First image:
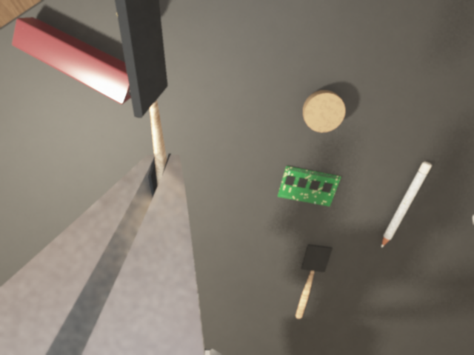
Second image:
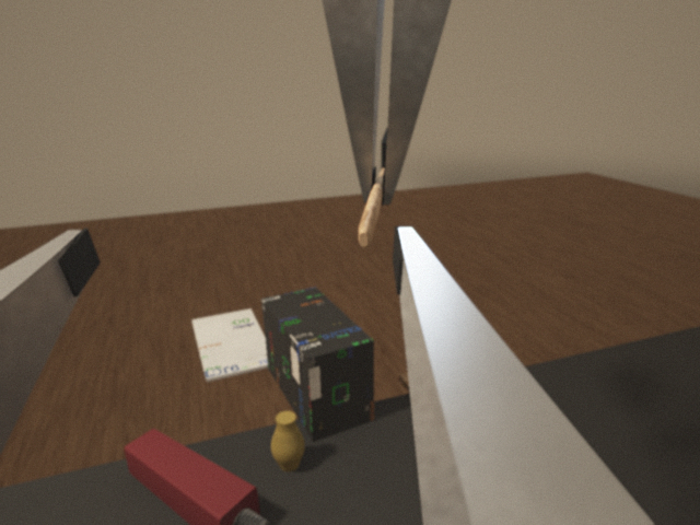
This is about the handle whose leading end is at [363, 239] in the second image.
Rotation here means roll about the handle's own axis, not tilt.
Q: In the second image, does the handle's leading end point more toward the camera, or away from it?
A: Toward
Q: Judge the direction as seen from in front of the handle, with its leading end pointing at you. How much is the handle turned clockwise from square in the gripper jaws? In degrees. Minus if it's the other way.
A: -4
